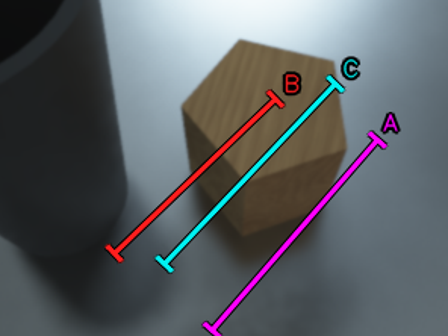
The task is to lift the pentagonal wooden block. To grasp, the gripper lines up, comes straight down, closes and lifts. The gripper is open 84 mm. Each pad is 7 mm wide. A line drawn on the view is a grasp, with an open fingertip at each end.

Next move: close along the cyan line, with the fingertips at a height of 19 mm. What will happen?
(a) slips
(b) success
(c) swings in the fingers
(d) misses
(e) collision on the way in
b
